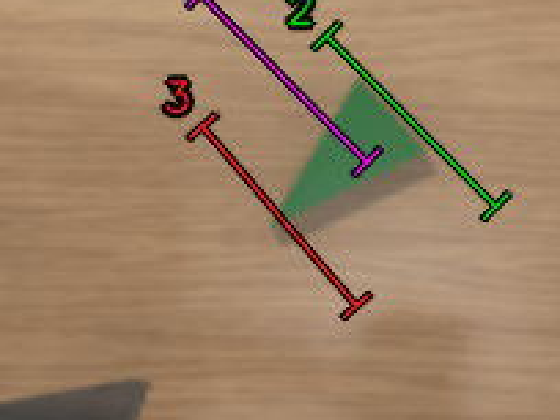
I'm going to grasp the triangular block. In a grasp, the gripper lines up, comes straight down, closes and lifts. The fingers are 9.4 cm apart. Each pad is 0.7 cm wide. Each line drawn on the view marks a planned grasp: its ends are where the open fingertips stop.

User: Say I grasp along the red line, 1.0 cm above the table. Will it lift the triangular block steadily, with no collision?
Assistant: Yes.
